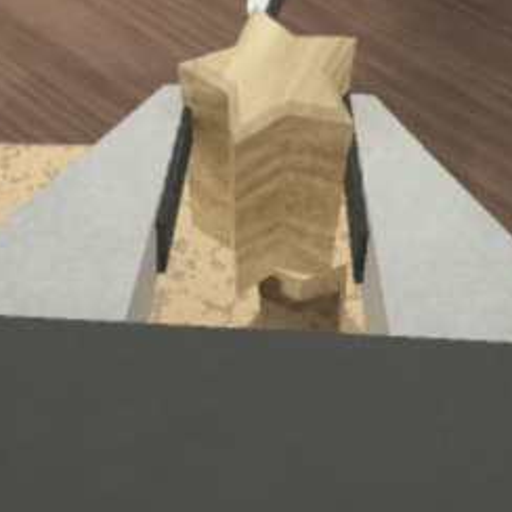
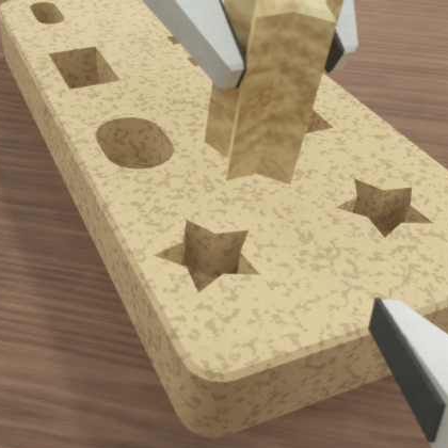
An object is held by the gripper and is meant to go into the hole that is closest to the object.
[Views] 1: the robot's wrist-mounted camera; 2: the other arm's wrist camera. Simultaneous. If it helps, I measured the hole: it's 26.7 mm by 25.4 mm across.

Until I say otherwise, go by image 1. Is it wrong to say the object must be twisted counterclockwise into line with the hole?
No

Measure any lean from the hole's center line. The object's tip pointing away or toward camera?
toward

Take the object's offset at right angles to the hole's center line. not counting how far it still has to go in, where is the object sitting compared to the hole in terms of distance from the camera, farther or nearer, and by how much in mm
farther, 2.4 mm

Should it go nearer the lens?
Yes

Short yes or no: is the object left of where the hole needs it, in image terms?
Yes

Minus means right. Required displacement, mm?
-7.1 mm

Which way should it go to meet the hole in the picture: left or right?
Right
